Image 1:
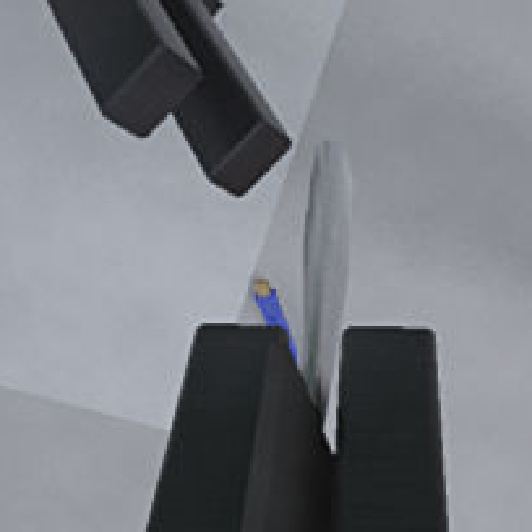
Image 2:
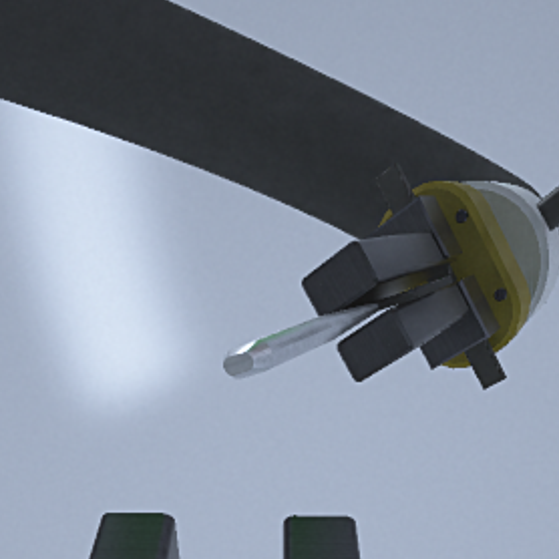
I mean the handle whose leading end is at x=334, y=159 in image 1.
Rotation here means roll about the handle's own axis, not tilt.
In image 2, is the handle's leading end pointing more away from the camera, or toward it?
toward
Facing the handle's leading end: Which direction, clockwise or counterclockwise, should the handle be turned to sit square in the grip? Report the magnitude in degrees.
counterclockwise, 14°
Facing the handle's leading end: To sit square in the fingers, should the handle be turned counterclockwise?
yes
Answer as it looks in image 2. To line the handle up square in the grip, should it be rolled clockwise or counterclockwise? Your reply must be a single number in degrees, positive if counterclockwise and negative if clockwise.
14
